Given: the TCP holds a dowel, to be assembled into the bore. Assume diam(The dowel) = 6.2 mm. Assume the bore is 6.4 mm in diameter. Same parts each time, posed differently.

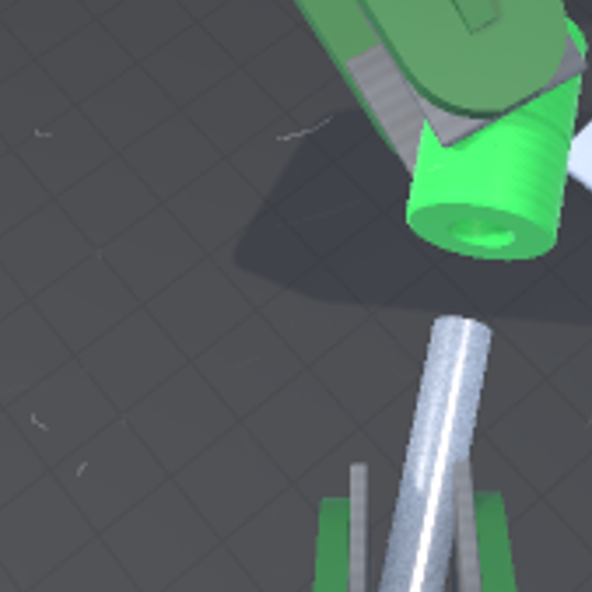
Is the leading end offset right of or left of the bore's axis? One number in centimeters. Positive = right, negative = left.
0.00
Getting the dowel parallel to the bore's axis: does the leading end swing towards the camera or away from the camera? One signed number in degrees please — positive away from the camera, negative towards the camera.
-2
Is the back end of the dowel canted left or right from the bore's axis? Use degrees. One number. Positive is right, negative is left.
-1

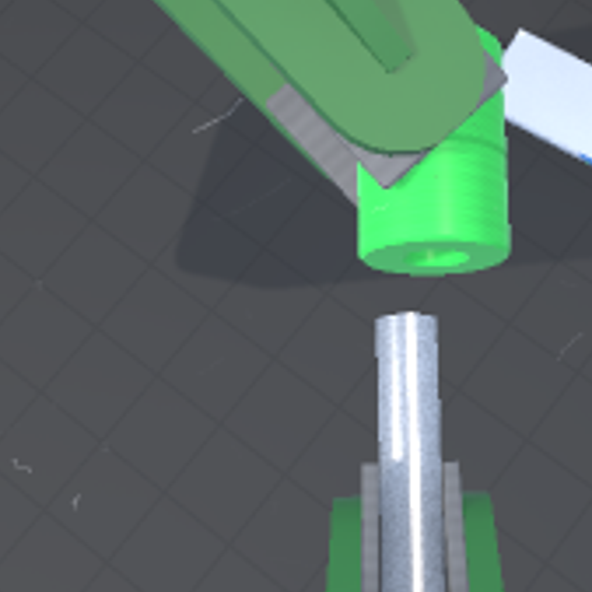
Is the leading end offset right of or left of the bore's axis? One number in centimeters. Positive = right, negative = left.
-0.32
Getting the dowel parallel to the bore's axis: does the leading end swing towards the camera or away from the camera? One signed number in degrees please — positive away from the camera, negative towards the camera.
-1
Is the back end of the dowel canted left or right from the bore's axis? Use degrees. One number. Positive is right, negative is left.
0

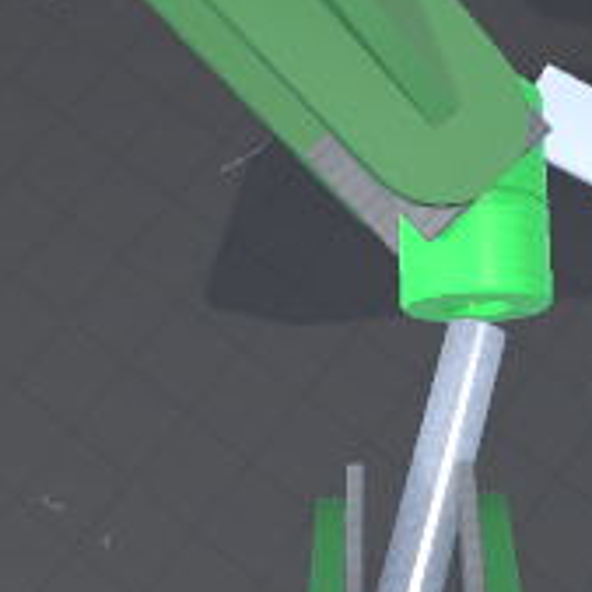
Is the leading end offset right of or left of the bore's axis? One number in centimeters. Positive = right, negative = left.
0.00
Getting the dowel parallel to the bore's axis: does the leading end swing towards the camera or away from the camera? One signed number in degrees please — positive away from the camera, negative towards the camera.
-7
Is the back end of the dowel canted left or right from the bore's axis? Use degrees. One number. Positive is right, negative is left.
-16

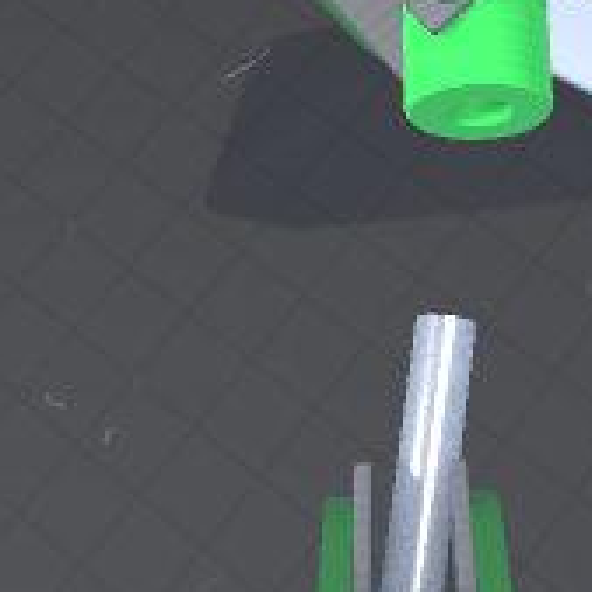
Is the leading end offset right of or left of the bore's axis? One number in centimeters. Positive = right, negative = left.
-0.43
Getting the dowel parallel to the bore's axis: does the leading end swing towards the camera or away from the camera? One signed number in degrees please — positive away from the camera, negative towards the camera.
1
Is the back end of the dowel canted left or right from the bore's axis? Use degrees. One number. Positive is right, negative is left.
-9

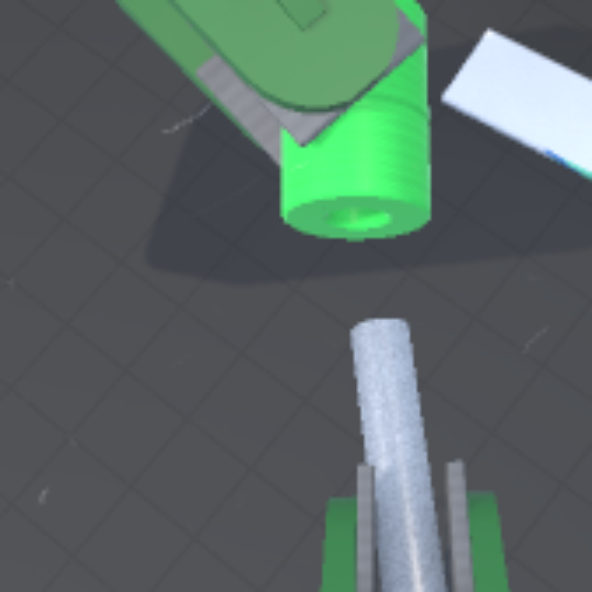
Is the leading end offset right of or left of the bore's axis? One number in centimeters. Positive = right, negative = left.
0.22
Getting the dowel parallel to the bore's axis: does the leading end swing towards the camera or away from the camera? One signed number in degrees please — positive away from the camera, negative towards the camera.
-11
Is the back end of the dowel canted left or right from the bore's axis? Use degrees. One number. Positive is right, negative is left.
6

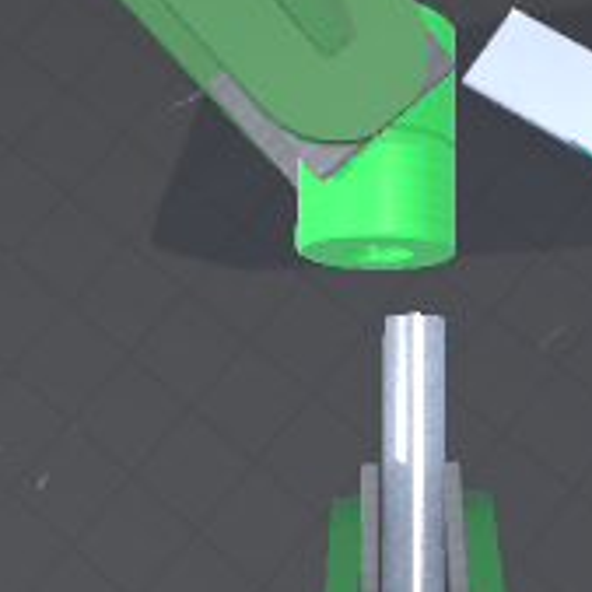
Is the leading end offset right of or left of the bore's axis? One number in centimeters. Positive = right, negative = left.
0.39
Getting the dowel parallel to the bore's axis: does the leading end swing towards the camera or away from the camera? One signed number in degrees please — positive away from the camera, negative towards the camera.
0
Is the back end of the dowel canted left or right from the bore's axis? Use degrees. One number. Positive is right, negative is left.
0

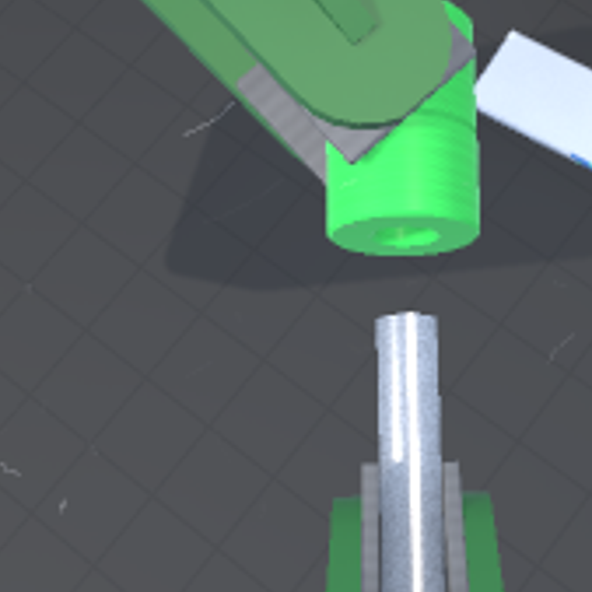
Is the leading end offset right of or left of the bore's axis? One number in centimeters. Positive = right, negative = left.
0.00
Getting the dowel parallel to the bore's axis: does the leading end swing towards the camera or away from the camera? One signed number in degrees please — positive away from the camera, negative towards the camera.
0
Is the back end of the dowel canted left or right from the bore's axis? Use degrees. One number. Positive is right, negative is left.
0

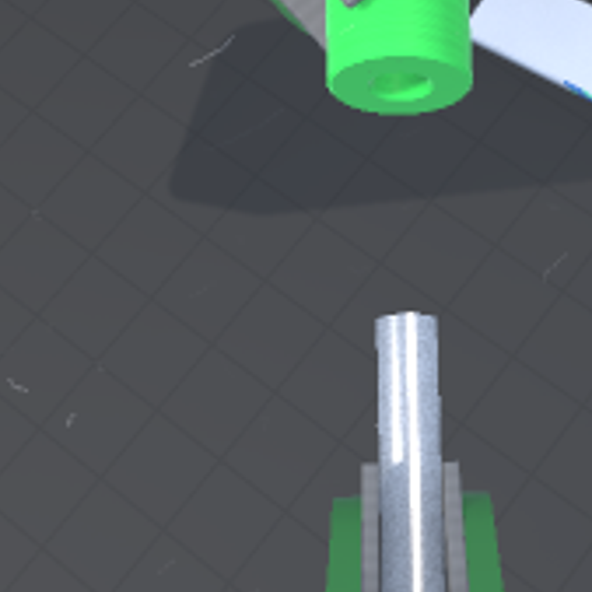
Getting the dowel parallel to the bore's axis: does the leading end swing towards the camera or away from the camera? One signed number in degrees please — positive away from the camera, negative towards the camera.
0
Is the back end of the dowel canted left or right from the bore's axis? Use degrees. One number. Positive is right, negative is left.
0
